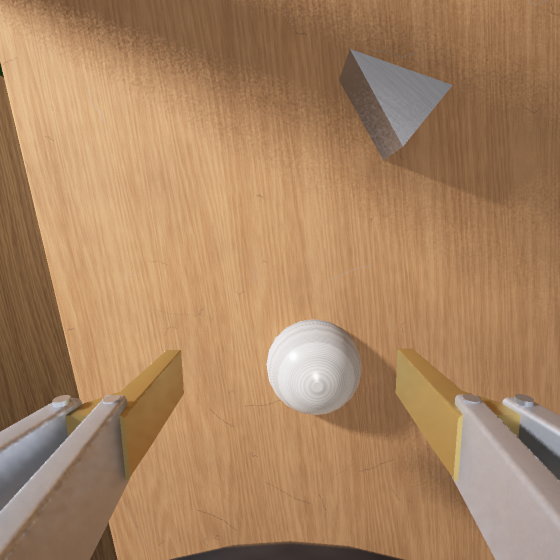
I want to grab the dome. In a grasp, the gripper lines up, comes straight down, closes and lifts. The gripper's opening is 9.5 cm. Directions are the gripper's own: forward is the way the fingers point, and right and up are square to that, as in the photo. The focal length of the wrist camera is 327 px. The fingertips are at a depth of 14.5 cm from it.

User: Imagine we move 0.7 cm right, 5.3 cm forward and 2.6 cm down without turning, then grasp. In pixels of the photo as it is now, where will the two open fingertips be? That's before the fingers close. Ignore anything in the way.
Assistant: [223, 374] and [377, 373]

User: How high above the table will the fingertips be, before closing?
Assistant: 1.6 cm

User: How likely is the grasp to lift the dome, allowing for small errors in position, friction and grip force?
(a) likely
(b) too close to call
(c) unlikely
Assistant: b

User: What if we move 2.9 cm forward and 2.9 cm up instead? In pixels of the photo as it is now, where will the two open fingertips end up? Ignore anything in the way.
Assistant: [197, 295] and [380, 293]

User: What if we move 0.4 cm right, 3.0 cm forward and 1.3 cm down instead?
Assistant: [208, 371] and [384, 370]

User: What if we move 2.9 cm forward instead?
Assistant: [199, 348] and [378, 347]

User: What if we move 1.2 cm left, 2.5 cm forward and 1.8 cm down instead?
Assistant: [177, 384] and [356, 383]

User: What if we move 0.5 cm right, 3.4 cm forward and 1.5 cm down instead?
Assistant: [213, 370] and [384, 369]

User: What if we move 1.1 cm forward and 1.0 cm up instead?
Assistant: [188, 343] and [389, 342]

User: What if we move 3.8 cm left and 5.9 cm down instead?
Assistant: [111, 489] and [309, 490]

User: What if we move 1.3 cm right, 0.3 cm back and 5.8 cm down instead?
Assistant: [215, 491] and [422, 492]
